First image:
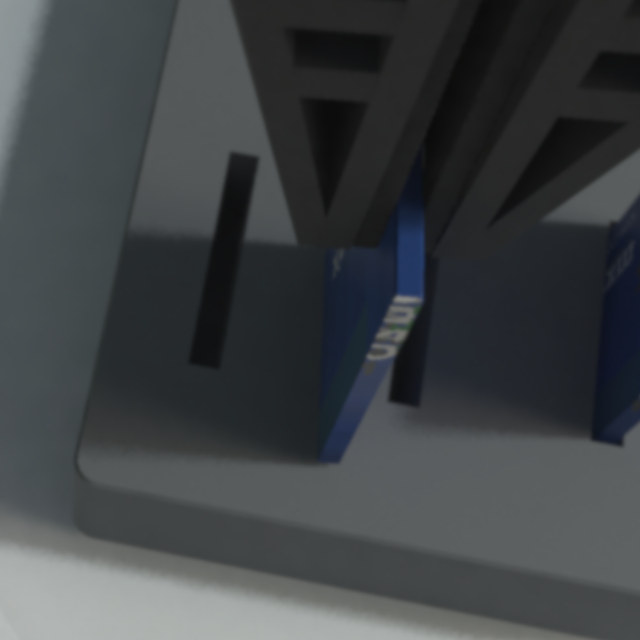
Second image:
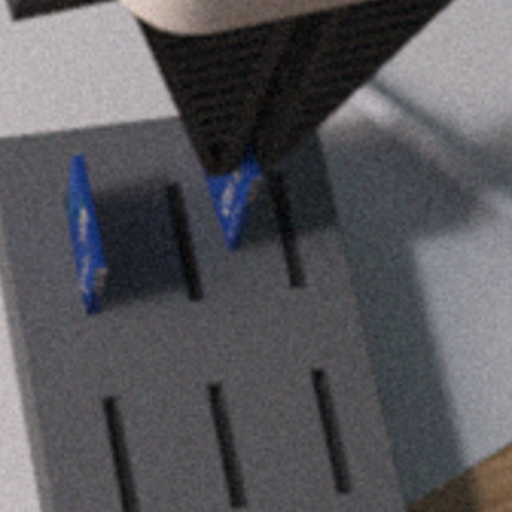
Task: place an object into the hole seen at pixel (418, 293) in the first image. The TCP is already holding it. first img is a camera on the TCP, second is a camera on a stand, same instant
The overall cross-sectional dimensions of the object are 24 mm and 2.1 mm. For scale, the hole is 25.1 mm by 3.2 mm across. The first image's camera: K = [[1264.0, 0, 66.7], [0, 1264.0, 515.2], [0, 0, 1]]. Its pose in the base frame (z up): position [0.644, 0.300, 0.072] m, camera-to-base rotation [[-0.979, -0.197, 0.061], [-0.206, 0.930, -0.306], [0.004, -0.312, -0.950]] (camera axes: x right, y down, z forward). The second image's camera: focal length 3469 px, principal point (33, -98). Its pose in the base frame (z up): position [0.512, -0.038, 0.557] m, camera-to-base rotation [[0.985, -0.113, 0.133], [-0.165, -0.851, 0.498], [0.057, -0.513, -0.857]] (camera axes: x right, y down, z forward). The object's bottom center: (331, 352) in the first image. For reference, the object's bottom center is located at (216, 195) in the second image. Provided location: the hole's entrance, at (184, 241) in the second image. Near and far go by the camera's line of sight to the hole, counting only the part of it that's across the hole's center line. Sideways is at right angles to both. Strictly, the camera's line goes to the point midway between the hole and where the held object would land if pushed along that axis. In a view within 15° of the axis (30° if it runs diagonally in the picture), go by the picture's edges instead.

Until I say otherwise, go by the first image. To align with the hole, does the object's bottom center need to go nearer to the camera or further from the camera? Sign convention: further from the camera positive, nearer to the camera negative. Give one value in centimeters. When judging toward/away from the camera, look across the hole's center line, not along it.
+1.04

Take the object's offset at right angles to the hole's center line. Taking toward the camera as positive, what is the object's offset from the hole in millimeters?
10.4 mm

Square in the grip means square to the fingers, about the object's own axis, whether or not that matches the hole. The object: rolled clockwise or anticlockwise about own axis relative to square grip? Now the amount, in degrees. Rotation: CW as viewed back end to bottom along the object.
0.0 deg

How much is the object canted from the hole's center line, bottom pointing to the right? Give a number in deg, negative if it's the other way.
+1.3

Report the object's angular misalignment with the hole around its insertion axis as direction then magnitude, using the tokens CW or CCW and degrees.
CCW 6.1
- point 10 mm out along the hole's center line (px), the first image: (447, 242)
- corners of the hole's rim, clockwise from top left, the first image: (418, 185), (448, 190), (419, 408), (387, 402)
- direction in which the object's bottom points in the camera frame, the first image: [0.01, 0.33, 0.94]
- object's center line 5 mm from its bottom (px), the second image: (219, 184)
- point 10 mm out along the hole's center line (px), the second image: (189, 219)
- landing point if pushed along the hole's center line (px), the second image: (215, 196)
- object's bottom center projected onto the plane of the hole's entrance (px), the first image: (330, 354)

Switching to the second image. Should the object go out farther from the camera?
No

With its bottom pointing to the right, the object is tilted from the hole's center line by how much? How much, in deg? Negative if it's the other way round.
-1.4

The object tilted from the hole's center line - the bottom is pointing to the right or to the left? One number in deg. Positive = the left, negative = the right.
+1.4
